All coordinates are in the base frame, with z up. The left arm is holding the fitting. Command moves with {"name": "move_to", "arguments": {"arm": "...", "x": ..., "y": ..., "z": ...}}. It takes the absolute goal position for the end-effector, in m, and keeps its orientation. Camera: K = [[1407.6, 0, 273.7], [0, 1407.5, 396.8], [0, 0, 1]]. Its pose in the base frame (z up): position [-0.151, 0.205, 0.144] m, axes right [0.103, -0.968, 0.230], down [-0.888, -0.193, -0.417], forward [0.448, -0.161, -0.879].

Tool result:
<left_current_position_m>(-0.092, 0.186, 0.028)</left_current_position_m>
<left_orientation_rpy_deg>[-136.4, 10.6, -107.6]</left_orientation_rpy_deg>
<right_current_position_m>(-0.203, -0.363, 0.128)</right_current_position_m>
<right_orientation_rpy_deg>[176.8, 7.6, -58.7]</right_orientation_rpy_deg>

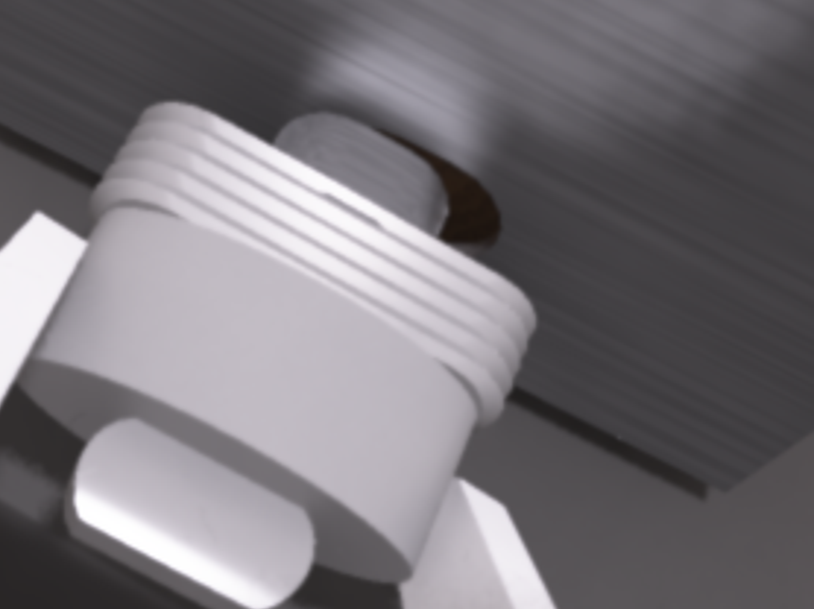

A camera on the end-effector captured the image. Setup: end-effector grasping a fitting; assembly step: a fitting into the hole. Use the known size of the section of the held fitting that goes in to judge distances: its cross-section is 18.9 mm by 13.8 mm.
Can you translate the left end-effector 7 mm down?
{"name": "move_to", "arguments": {"arm": "left", "x": -0.092, "y": 0.186, "z": 0.021}}

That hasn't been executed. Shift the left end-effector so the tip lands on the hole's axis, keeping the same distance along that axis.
{"name": "move_to", "arguments": {"arm": "left", "x": -0.093, "y": 0.182, "z": 0.026}}
